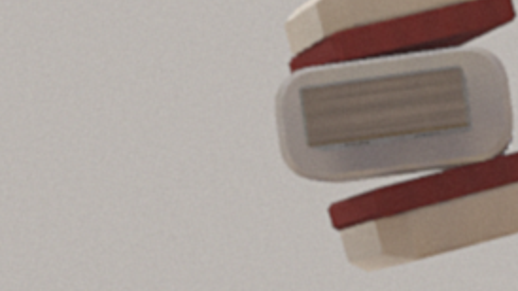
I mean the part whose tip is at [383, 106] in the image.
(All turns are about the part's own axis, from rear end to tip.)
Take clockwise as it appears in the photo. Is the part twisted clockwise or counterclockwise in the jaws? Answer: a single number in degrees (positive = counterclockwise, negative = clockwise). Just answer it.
-8
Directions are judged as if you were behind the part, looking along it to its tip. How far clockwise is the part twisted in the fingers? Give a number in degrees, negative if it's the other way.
-8
